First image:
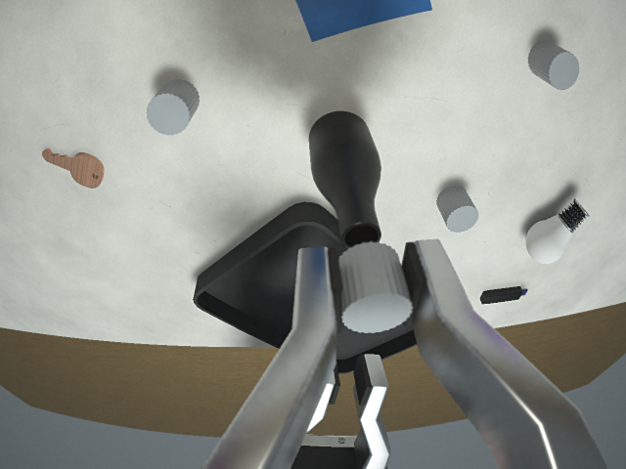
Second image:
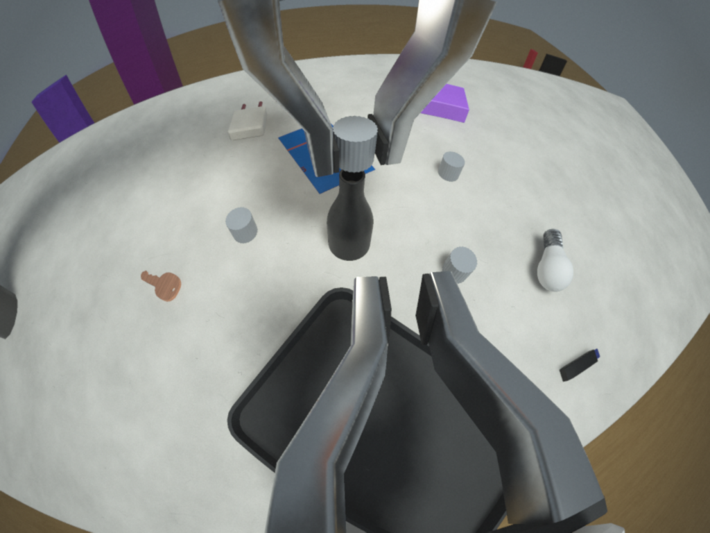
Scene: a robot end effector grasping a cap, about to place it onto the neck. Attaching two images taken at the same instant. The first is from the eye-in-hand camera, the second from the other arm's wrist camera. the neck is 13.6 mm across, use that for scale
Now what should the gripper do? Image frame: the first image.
It's lined up and straight, so push it straight on.
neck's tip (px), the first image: (361, 237)
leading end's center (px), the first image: (367, 264)
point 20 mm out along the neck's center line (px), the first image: (371, 285)
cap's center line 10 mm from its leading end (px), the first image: (372, 290)
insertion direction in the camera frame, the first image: [-0.05, -0.69, 0.73]
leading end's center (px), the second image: (353, 158)
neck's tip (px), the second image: (352, 174)
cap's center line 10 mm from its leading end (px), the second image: (354, 142)
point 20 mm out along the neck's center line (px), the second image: (353, 145)
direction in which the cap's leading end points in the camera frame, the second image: [-0.04, 0.44, 0.90]
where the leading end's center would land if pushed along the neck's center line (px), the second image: (352, 174)
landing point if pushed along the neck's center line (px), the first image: (362, 238)
